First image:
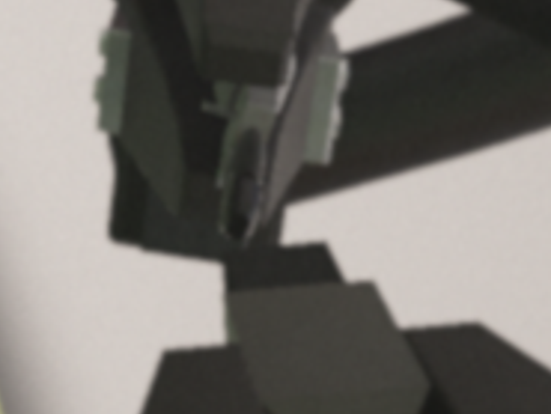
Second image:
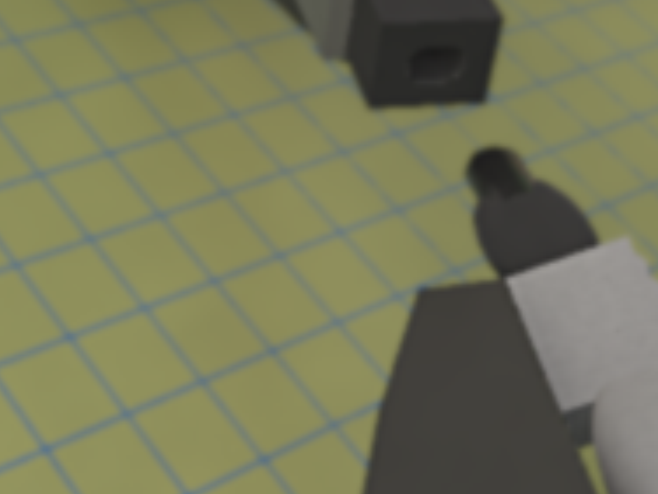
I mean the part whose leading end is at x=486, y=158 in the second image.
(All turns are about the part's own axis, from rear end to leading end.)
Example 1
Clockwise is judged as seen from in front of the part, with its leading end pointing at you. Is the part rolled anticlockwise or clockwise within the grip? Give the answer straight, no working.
Clockwise
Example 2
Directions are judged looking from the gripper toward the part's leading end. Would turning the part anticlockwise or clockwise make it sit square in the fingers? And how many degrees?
Clockwise, 11.3°
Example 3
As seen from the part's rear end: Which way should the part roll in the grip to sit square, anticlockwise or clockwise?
Clockwise
